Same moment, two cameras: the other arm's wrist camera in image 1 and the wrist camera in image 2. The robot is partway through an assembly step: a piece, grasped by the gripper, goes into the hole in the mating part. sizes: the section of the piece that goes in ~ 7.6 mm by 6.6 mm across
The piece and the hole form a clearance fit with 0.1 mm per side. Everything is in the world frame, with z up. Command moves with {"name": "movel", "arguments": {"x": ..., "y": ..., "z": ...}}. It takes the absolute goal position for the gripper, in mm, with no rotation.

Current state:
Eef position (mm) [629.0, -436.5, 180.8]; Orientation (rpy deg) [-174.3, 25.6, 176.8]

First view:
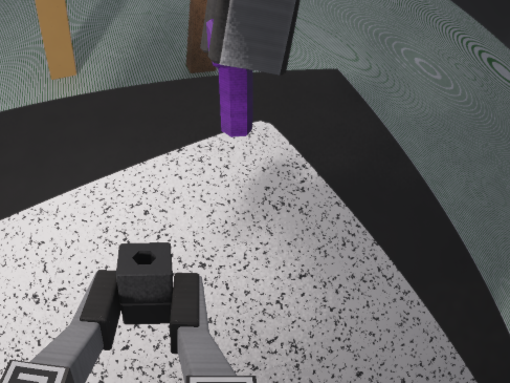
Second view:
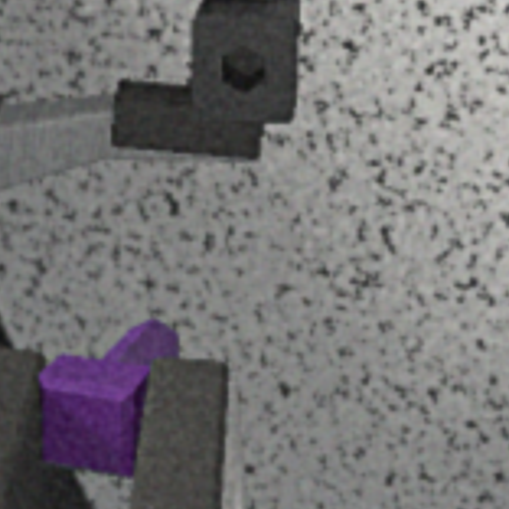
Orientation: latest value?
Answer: [-174.3, 25.6, 176.8]
